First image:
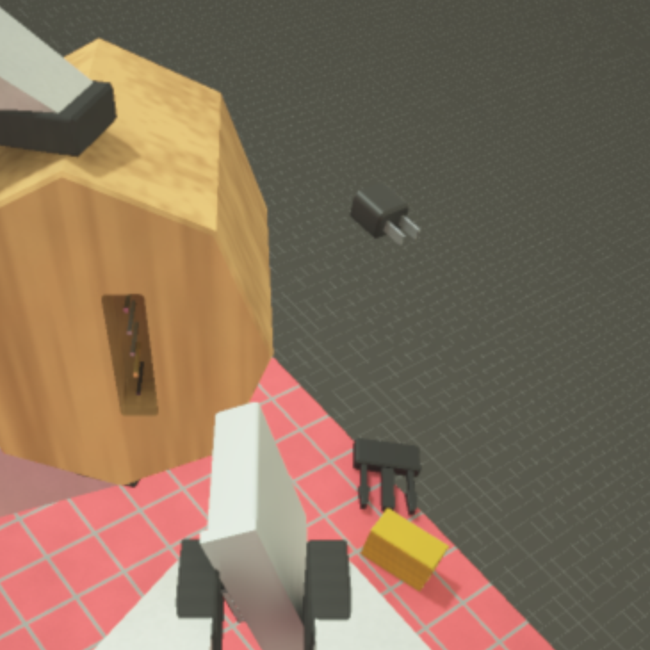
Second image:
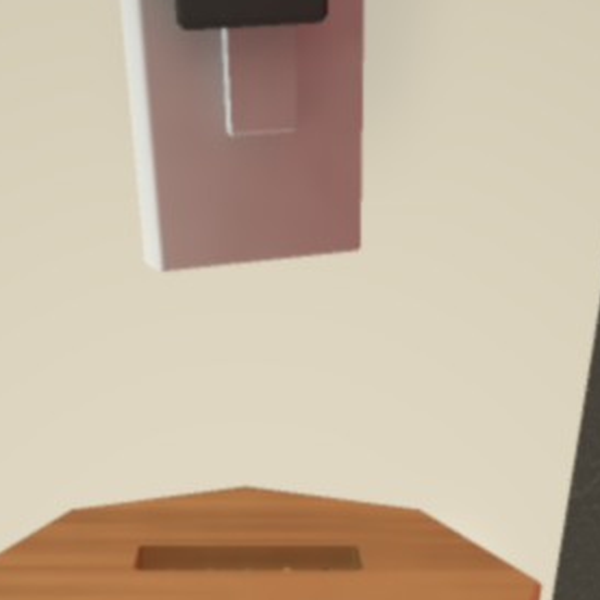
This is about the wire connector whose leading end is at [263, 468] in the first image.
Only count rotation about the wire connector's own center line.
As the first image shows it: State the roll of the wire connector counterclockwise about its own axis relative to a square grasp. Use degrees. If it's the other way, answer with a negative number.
20
